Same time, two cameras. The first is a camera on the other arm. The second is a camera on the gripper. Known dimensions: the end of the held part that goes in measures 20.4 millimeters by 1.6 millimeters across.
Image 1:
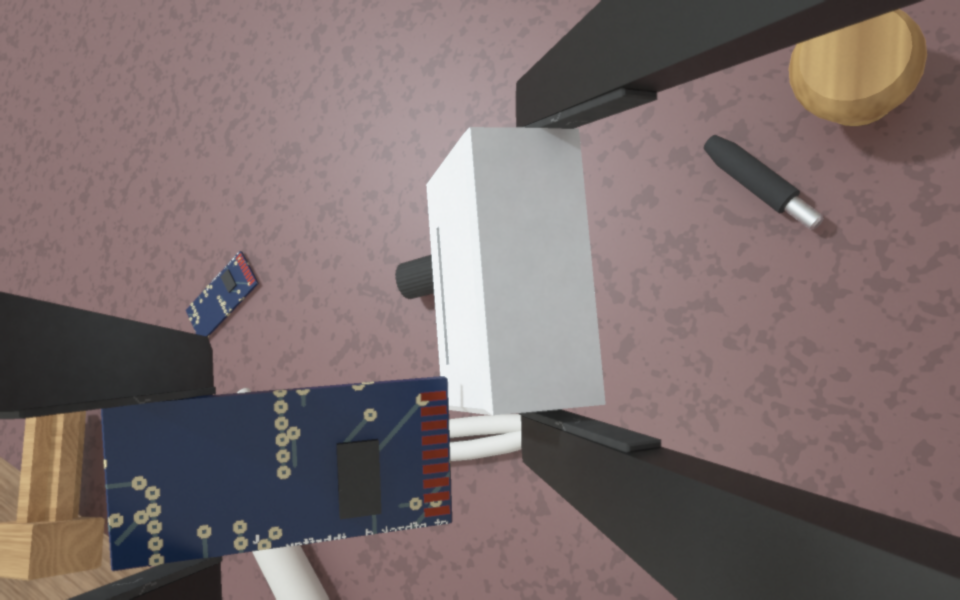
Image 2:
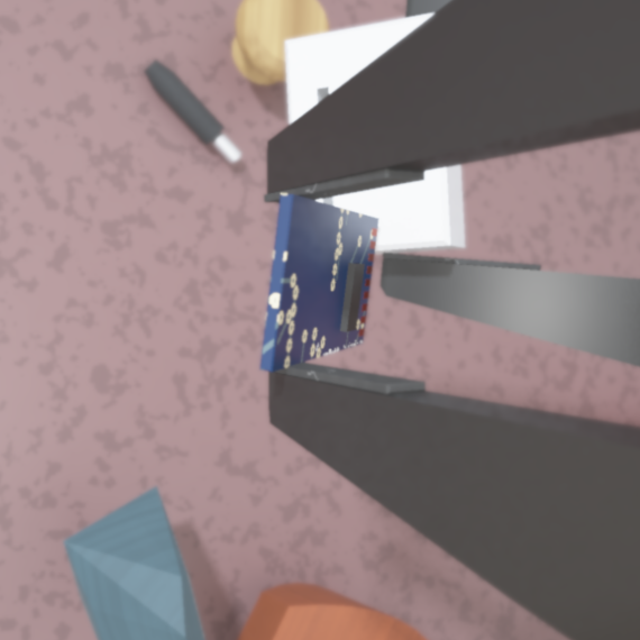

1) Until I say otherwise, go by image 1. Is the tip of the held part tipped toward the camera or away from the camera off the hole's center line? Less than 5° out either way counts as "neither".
neither
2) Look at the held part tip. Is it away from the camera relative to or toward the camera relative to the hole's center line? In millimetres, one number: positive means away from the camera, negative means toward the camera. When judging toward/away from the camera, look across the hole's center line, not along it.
-6.5
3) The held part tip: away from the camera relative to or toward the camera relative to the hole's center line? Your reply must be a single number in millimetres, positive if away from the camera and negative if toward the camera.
-6.5
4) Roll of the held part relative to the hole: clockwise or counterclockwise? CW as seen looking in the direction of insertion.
Clockwise
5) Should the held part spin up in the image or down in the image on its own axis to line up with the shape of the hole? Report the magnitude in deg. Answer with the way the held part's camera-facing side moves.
Up, 11°
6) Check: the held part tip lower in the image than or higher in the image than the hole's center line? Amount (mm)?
Lower, 22.1 mm
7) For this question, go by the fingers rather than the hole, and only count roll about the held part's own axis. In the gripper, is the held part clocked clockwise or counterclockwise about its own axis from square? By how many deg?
Clockwise, 8°
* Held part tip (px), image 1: (449, 449)
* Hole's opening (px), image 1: (442, 295)
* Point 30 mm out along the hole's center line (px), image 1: (233, 305)
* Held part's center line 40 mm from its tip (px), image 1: (134, 484)
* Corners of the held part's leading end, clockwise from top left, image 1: (445, 375), (448, 377), (452, 523), (450, 519)
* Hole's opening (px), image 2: (325, 149)
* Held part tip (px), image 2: (366, 280)
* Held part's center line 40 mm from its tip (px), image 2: (284, 283)
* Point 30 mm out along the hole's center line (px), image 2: (256, 119)
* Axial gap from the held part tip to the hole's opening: 2.1 mm
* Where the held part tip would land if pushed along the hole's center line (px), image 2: (370, 280)
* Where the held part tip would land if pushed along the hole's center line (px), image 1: (464, 447)
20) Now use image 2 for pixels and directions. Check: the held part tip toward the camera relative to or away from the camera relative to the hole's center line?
Toward
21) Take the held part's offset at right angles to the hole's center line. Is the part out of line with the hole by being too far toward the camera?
Yes
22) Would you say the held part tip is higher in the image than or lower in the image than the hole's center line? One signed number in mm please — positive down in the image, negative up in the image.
19.2
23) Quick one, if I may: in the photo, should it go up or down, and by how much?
Up, 19.2 mm
